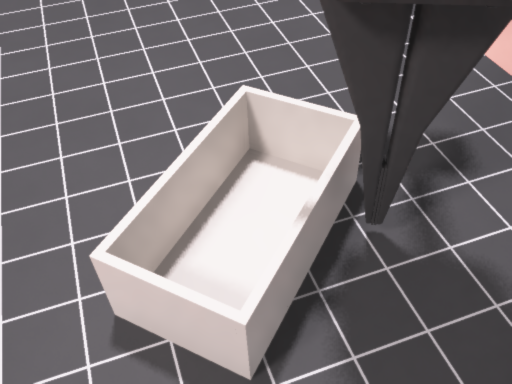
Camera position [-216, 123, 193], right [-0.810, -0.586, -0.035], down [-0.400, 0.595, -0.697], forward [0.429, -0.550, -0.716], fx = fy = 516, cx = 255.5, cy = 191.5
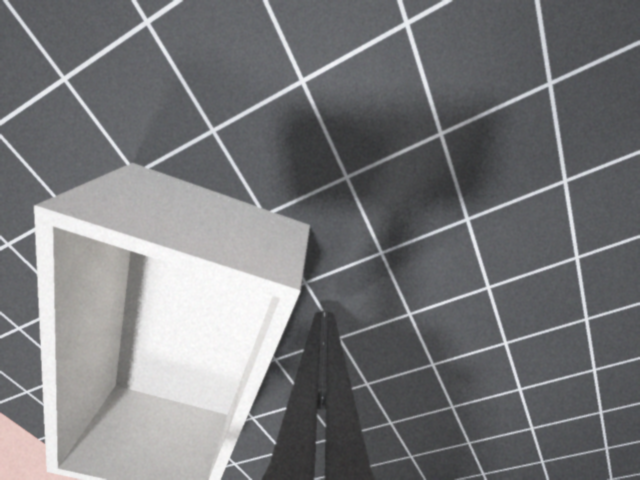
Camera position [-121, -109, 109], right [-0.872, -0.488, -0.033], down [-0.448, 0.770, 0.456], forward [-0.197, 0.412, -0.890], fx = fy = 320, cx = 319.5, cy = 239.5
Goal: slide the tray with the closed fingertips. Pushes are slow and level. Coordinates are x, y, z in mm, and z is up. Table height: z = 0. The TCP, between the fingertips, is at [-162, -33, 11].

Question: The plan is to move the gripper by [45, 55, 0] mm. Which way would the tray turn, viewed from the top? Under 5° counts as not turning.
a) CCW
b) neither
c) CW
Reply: c
